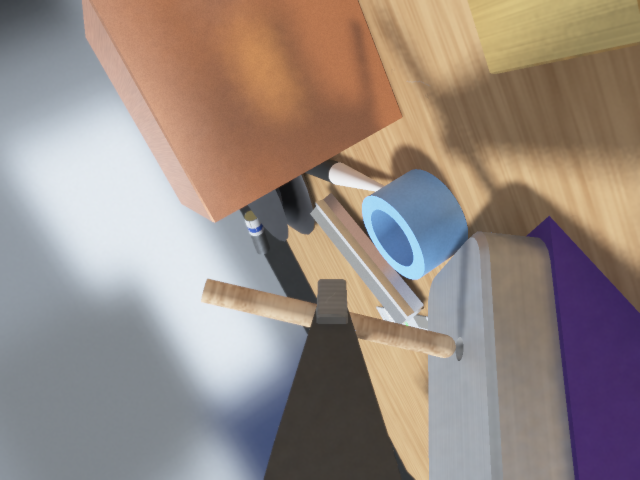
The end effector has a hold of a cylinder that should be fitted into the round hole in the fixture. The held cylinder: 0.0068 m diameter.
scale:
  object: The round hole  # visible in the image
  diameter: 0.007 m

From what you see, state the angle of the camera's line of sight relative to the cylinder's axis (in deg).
66°

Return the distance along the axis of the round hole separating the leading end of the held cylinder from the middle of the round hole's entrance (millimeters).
1.5 mm

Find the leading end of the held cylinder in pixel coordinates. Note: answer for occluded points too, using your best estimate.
[454, 348]

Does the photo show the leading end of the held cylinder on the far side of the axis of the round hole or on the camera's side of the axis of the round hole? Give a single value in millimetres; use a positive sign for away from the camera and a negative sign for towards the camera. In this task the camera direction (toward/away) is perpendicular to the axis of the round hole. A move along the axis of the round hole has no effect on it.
0.0

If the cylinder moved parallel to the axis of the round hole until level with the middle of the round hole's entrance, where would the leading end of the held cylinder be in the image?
[459, 348]

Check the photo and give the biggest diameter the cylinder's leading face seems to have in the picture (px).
11 px

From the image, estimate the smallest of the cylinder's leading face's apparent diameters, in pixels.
4 px

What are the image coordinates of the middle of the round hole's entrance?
[459, 349]

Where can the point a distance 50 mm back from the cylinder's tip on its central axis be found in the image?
[289, 309]

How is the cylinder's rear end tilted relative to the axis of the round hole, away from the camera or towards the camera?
Towards

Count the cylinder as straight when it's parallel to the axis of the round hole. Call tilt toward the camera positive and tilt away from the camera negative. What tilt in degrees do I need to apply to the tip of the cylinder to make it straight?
+6°

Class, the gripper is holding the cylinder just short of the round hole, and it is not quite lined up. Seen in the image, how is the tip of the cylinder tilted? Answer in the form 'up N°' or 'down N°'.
down 7°

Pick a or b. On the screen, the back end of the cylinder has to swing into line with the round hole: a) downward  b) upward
a

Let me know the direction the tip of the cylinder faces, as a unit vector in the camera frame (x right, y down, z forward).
[0.96, 0.24, 0.11]

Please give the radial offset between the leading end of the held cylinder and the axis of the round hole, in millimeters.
0.0 mm

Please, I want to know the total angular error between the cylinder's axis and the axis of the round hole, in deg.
9°
